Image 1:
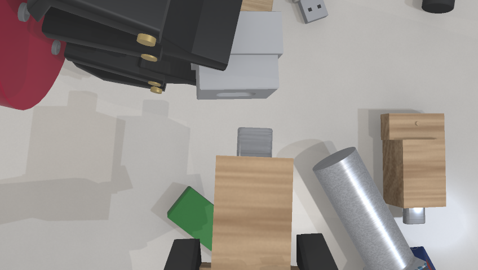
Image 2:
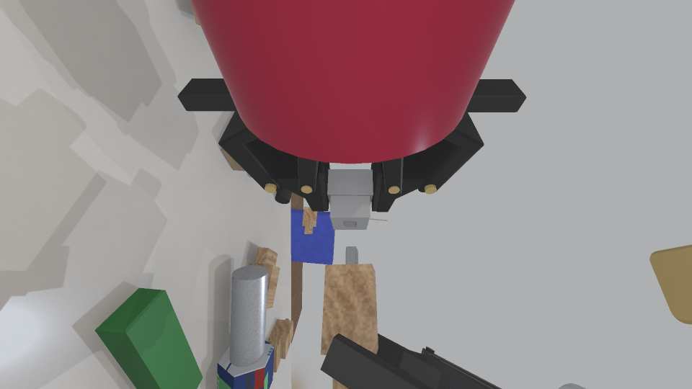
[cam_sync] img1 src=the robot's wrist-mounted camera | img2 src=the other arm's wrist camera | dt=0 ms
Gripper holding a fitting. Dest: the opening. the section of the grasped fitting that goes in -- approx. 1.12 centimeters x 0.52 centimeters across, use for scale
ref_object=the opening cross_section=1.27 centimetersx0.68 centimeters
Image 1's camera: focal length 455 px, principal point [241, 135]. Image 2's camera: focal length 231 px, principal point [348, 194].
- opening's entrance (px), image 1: [236, 94]
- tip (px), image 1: [255, 128]
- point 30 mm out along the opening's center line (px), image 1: [239, 187]
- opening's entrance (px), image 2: [350, 224]
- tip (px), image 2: [352, 248]
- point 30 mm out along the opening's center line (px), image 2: [349, 288]
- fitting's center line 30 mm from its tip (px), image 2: [352, 315]
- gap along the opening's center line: 11.3 mm
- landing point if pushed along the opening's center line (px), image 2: [352, 227]
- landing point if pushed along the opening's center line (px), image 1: [253, 93]
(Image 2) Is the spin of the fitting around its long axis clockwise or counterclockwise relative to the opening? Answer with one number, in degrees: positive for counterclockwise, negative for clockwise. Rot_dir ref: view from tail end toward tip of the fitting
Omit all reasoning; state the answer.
9
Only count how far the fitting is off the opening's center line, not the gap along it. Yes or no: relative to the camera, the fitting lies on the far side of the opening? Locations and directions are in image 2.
Yes
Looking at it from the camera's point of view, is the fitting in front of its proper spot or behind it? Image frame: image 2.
behind
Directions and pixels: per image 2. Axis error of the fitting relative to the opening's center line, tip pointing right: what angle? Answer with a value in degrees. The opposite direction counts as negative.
0
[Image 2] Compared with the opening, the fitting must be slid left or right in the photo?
Left
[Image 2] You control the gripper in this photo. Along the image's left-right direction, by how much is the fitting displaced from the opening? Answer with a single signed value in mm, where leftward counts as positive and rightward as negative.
-1.1 mm
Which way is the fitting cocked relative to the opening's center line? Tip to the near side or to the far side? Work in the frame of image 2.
far side
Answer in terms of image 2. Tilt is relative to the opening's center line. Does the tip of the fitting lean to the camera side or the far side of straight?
It leans to the far side, by 5°.
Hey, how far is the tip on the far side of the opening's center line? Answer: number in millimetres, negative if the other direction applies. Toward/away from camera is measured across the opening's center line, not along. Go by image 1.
-0.2
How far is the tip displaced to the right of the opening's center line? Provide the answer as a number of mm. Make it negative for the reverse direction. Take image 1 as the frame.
5.7
